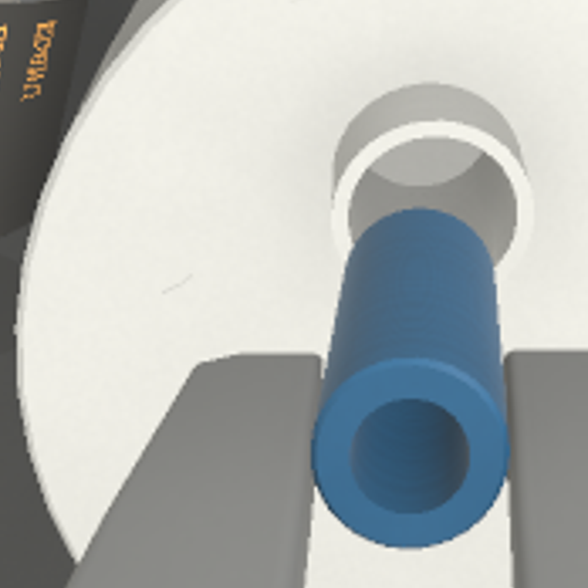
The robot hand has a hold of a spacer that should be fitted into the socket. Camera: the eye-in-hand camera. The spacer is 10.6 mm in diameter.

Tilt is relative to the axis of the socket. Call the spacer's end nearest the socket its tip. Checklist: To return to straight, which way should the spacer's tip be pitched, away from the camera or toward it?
The tip should be pitched 7° toward the camera.
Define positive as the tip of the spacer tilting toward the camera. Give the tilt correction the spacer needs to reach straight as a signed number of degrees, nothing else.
7
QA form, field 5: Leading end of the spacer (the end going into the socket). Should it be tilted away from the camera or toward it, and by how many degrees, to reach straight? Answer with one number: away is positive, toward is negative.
-7°
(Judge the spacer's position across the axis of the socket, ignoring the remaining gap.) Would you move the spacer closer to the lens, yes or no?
No
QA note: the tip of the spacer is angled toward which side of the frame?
Right
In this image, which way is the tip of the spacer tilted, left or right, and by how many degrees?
Right, 3 degrees
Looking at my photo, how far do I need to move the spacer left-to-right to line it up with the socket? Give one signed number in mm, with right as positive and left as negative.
+1.6 mm
